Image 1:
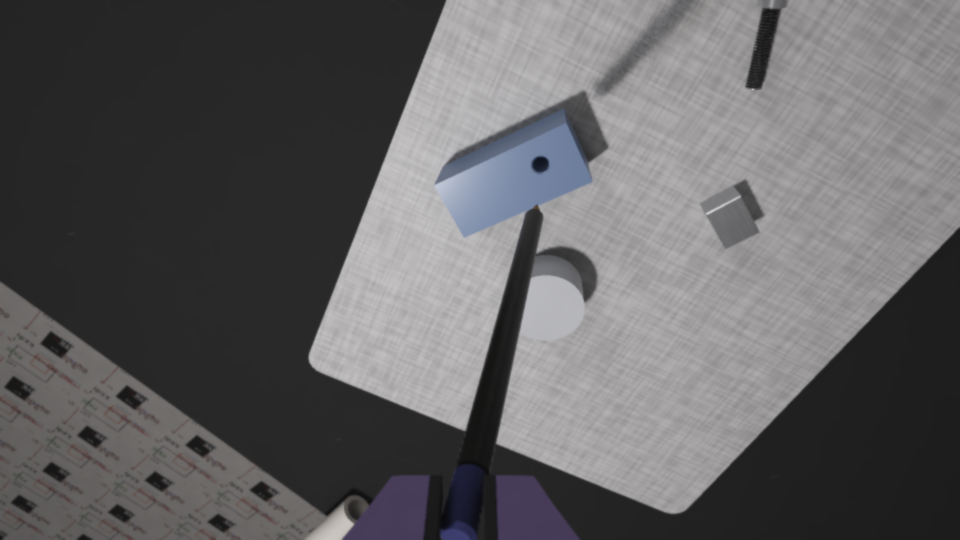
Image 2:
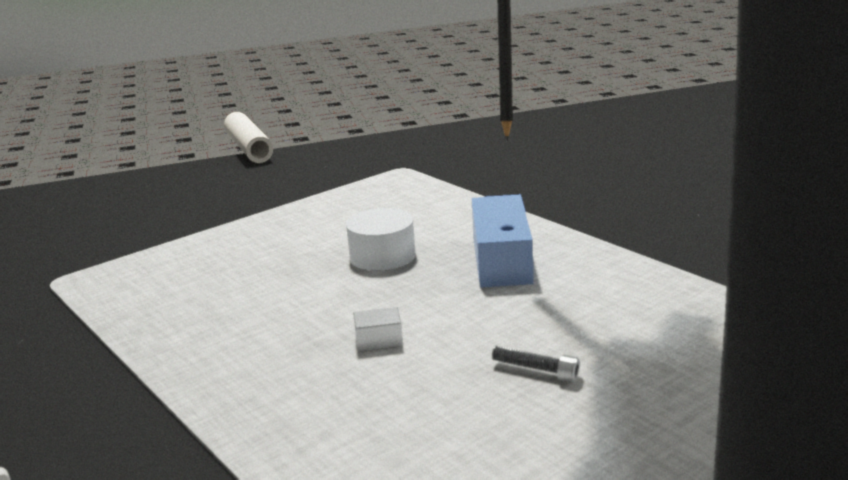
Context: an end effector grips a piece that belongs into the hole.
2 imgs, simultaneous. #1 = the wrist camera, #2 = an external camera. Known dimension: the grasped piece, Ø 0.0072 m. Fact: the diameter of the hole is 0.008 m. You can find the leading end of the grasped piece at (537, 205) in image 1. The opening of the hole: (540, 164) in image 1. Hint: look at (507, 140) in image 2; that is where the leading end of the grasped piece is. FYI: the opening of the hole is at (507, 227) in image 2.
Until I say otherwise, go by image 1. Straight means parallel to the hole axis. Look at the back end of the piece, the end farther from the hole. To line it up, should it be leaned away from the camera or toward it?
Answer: Toward it

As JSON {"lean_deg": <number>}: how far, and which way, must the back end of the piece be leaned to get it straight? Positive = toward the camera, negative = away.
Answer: {"lean_deg": 1.6}

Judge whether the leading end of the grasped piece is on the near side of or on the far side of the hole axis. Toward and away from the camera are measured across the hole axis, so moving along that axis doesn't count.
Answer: near side

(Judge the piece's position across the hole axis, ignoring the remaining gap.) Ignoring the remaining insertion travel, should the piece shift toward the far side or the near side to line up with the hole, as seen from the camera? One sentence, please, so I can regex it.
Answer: It should shift toward the far side.

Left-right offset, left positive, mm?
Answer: 1.5 mm

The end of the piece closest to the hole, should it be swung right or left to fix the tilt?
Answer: It should be swung left.

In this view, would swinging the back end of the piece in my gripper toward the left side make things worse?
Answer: Yes
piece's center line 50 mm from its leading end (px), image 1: (521, 267)
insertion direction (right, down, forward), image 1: [0.09, -0.47, 0.88]
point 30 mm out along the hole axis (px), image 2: (505, 179)
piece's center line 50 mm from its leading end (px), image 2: (505, 50)
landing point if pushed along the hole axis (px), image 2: (509, 226)
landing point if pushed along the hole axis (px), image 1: (537, 163)
